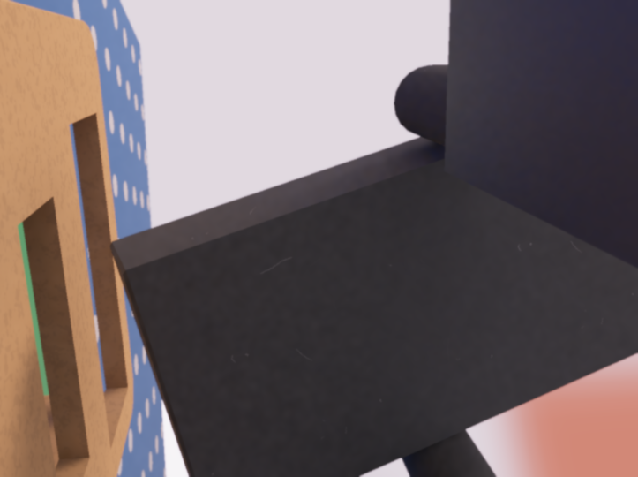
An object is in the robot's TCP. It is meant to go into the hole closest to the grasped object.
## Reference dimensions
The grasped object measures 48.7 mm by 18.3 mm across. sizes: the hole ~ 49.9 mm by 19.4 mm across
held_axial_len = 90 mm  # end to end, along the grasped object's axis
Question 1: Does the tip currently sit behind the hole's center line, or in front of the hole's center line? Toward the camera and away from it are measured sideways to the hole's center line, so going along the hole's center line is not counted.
behind
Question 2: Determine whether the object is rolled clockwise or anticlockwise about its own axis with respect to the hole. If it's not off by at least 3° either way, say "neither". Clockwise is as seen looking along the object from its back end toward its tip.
neither
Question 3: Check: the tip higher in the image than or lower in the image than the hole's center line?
lower
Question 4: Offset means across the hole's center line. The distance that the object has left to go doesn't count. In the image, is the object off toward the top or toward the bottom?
Bottom
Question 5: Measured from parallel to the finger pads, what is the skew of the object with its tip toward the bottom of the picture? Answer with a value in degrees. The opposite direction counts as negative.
+12
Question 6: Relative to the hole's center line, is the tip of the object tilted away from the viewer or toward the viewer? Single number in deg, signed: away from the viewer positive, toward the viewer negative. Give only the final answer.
-9
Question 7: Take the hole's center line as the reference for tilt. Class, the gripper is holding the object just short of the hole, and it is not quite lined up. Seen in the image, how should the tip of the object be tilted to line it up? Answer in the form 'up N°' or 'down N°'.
up 18°
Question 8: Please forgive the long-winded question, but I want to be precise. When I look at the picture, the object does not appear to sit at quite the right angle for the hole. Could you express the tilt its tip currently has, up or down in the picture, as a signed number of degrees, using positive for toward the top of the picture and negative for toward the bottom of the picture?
-18°
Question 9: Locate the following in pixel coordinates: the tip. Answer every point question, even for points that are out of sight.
(159, 389)
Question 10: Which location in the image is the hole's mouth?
(59, 359)
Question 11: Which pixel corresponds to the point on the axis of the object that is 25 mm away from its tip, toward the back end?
(296, 336)
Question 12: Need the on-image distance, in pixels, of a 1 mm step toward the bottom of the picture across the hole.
6.3
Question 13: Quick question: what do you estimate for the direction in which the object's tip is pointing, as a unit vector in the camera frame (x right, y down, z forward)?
[-0.93, 0.32, -0.18]
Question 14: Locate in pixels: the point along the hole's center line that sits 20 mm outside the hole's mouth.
(182, 352)
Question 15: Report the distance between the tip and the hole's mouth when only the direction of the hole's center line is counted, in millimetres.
15.5
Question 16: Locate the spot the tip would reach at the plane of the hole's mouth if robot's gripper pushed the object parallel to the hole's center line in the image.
(67, 395)
